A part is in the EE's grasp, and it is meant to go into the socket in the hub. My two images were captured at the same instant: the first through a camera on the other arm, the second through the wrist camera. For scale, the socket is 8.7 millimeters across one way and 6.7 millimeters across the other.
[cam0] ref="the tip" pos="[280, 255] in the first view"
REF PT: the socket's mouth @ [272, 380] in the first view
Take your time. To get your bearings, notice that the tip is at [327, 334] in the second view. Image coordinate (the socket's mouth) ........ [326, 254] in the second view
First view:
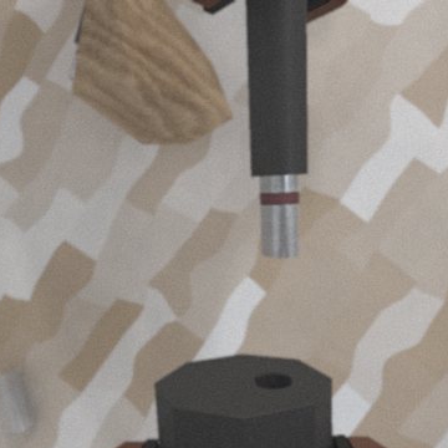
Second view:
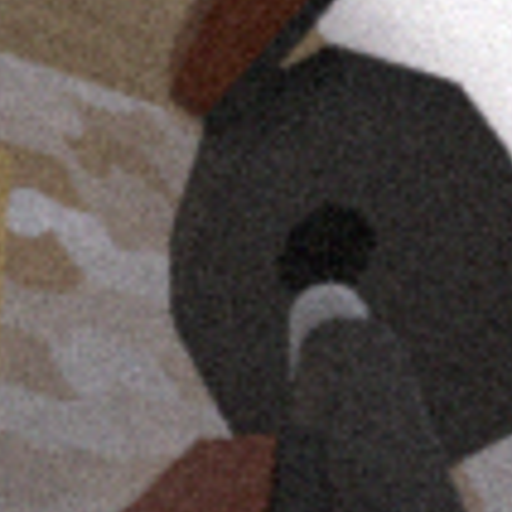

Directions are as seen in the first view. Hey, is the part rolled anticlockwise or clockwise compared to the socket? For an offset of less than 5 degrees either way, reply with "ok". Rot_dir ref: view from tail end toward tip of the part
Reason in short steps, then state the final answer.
Across its tip, its midline runs from [268, 257] to [291, 253]
Matched to the socket, that would run from [264, 256] to [295, 254]
So it's rolled about 37° anticlockwise
Final answer: anticlockwise
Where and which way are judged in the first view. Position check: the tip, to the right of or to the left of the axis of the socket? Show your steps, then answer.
Tip at [280, 255], socket at [272, 380]
Gap along the axis ≈ 24.0 mm
Pushed straight in, it lands at [283, 379]
Its miss has a component of 10.2 px to the right
Scale that way ≈ 5.24 px/mm
Offset = 10.2 / 5.24 = 1.9 mm
Final answer: right
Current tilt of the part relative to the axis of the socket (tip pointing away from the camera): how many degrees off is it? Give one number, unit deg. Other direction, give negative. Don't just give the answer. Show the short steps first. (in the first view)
If it were straight, the part would be seen about 83° from end-on
It's seen about 82° from end-on
Its tail end leans 83 - 82 = 1° nearer to the camera, so its tip points further from the camera
Final answer: 1
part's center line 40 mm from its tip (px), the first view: [275, 20]
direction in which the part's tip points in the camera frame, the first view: [0.05, 0.98, 0.20]
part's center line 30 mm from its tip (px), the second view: [373, 491]
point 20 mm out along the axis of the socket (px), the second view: [347, 329]
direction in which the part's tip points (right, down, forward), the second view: [-0.08, -0.08, 0.99]
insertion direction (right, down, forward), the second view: [-0.07, -0.09, 0.99]
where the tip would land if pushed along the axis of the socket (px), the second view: [305, 243]
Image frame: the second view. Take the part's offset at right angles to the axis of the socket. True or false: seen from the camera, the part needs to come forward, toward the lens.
False
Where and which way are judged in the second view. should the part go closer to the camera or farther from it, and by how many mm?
farther from the camera, 1.4 mm
